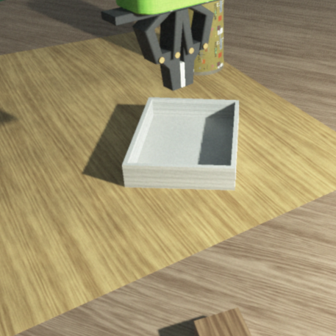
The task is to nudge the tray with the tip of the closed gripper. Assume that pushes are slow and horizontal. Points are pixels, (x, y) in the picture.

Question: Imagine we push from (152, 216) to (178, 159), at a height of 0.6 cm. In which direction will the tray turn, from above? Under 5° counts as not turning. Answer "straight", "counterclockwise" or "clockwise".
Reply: straight
